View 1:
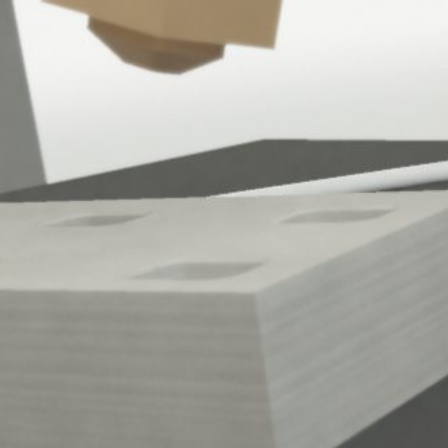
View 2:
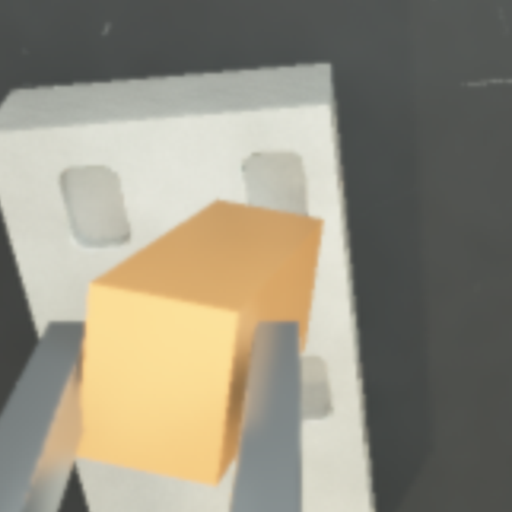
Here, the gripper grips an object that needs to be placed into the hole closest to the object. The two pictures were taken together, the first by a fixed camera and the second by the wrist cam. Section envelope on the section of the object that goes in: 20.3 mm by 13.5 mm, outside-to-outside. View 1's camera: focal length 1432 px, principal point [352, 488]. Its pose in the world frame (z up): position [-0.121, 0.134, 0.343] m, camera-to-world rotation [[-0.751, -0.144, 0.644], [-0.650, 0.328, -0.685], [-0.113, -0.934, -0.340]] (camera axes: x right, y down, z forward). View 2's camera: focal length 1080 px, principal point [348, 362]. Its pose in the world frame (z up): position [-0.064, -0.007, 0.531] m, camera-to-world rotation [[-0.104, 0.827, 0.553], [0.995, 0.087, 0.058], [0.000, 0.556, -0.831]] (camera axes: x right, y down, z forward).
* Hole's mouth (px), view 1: [195, 268]
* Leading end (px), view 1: [151, 69]
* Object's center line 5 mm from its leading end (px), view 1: [156, 34]
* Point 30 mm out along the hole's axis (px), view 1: [165, 67]
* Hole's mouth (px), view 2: [275, 195]
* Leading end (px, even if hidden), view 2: [268, 267]
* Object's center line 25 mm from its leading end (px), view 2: [238, 299]
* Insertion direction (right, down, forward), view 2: [0.00, -0.56, 0.83]
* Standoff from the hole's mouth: 0.0299 m
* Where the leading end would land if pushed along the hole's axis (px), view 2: [276, 205]
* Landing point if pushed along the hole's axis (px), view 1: [182, 268]
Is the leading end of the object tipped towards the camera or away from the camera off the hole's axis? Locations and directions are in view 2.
Away
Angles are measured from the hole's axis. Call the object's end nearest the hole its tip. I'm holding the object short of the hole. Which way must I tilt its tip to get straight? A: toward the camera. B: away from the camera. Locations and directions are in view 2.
A
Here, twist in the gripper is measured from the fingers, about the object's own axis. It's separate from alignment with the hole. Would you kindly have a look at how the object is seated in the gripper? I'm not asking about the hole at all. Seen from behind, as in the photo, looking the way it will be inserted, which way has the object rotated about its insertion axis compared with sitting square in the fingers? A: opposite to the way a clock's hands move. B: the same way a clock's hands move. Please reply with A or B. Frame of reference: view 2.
B
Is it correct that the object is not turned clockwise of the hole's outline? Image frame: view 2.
No
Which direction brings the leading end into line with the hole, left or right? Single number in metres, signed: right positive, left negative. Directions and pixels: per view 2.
-0.0006
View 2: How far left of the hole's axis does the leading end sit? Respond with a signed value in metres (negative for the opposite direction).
-0.0006
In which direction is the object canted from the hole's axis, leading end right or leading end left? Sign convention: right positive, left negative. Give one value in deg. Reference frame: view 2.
11.3
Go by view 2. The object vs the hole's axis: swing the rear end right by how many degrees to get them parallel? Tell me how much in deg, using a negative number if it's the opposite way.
11.3
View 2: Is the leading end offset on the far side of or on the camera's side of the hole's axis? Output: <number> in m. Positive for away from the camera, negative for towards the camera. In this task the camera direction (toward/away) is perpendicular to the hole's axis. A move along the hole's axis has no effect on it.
0.0025
